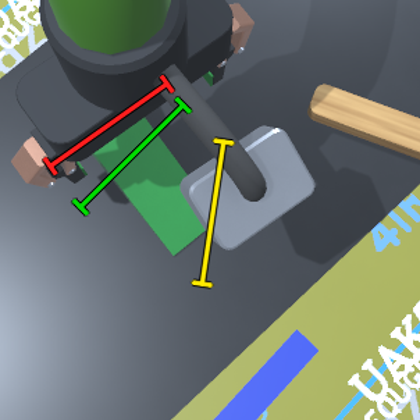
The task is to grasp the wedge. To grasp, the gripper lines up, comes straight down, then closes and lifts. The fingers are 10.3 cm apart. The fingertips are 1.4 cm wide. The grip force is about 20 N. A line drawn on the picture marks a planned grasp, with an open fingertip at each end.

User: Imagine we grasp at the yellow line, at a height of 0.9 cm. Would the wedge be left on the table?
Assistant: Yes.
